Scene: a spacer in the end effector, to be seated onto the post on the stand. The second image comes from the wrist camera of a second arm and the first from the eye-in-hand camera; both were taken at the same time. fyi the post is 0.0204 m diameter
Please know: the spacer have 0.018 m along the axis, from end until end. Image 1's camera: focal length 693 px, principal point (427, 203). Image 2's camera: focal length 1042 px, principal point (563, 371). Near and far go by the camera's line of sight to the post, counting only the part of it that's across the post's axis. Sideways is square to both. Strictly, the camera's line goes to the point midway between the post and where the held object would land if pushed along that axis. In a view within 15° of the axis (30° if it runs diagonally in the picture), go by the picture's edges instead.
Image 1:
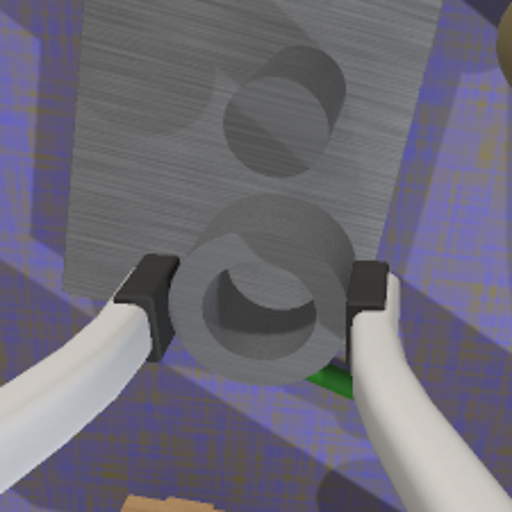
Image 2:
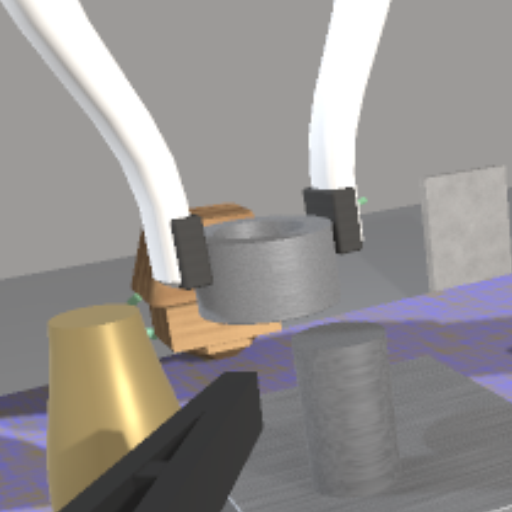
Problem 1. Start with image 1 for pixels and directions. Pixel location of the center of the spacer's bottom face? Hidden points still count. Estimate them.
(278, 266)
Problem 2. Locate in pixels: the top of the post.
(276, 128)
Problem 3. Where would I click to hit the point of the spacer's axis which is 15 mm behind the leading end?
(263, 303)
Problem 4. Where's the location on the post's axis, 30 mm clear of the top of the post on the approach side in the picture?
(239, 184)
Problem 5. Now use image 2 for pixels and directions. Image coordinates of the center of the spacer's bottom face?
(271, 304)
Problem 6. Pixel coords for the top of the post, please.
(338, 334)
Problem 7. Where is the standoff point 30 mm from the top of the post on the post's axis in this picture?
(321, 197)
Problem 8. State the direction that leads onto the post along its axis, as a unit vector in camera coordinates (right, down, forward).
[0.05, 0.94, 0.33]
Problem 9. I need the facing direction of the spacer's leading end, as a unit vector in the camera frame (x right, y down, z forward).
[0.05, 0.94, 0.33]
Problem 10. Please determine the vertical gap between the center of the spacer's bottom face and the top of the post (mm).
2 mm
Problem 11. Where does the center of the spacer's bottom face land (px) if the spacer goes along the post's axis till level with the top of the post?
(272, 312)
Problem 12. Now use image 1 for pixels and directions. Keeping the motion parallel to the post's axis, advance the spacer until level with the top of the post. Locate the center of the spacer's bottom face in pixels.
(279, 262)
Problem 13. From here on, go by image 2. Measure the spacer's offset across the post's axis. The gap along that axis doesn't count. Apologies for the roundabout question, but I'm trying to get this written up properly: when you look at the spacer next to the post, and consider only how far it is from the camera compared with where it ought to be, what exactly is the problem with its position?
It's too far from the camera
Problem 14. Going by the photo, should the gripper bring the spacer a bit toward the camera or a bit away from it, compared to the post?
A bit toward the camera, 26 mm.
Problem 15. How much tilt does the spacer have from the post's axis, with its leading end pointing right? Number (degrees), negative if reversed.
0
